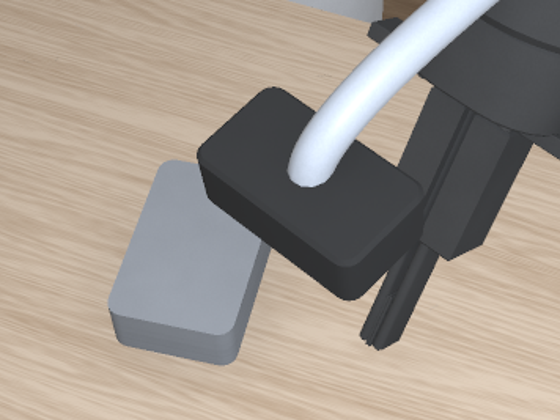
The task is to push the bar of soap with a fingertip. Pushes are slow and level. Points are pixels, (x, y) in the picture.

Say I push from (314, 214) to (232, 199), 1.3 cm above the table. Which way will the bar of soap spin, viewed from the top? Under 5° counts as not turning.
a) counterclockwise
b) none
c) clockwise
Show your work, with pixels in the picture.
In the picture, it goes mostly left.
The center of mass is at (197, 260).
The push's line passes above the center of mass.
Pushing left, above the center of mass, turns it counterclockwise.
Answer: a
